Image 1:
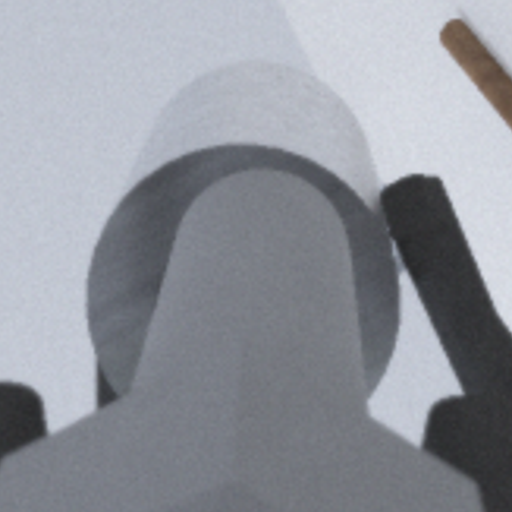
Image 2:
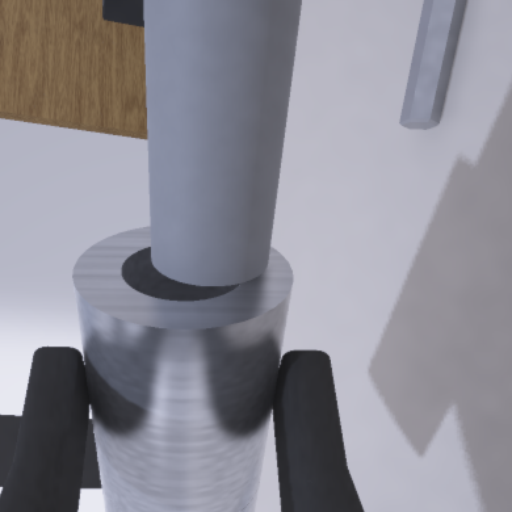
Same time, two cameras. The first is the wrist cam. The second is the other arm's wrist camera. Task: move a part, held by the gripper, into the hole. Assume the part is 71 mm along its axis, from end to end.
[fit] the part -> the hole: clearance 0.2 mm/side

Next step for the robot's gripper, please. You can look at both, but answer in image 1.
Move the part 1.1 mm to the left and 4.3 mm further from the camera. Then push it straight in.
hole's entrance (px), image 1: (242, 312)
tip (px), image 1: (261, 262)
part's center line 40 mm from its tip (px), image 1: (245, 455)
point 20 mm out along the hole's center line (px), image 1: (233, 398)
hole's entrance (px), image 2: (183, 269)
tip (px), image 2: (209, 257)
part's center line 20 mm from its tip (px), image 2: (219, 62)
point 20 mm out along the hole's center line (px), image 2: (185, 70)
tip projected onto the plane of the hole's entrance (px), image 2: (209, 258)
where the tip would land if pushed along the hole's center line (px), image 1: (261, 262)
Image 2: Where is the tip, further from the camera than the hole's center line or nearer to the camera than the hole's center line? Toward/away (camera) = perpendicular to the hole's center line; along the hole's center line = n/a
further
